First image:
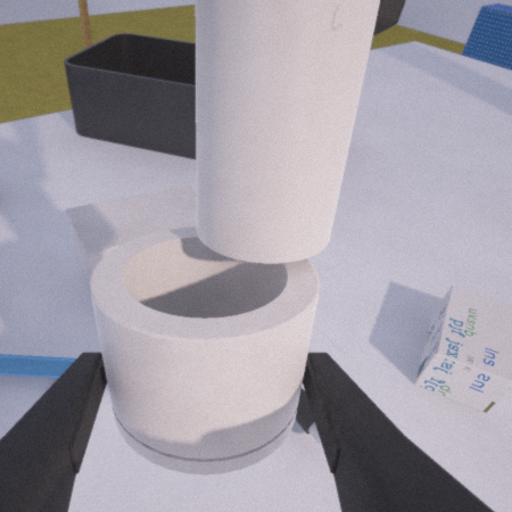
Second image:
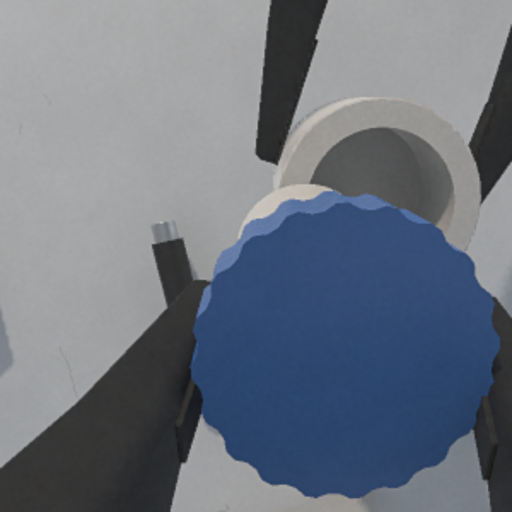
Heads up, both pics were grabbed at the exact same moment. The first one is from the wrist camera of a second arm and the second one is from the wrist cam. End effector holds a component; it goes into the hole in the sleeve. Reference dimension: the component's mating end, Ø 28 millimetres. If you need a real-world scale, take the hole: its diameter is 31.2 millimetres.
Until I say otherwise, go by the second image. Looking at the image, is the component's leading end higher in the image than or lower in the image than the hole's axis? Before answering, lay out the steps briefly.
Tip at (305, 251), hole at (381, 203)
Gap along the axis ≈ 1.2 mm
Pushed straight in, it lands at (304, 250)
Its miss has a component of 44.5 px down in the image
Scale that way ≈ 4.74 px/mm
Offset = 44.5 / 4.74 = 9.4 mm
Answer: Lower
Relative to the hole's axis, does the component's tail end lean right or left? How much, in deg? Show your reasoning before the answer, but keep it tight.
Tip at (305, 251)
50 mm back along its center line: (336, 324)
If it were straight, that would be at (334, 339)
The difference has a component of 2.1 px right
At about 7.6 px/mm, that's 2.1 / 7.6 = 0.3 mm
Its tail end leans asin(0.3 / 50) = 0° that way
Answer: 0 deg
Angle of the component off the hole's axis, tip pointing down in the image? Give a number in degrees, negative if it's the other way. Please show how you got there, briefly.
Tip at (305, 251)
50 mm back along its center line: (336, 324)
If it were straight, that would be at (334, 339)
The difference has a component of 14.1 px up in the image
At about 7.21 px/mm, that's 14.1 / 7.21 = 2.0 mm
Its tail end leans asin(2.0 / 50) = 2° that way, so its tip points down in the image
Answer: 2
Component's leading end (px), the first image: (261, 234)
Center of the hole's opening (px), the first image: (204, 271)
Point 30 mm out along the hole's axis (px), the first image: (204, 89)
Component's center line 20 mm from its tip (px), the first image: (272, 134)
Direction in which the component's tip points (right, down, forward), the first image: [-0.01, 0.77, 0.64]
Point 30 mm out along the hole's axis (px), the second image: (416, 232)
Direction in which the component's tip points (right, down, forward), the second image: [-0.14, -0.20, 0.97]
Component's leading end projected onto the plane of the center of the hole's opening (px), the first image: (261, 239)
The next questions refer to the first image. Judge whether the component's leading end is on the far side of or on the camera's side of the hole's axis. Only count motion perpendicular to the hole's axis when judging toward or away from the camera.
Far side
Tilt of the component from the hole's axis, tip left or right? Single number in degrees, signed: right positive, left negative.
-1
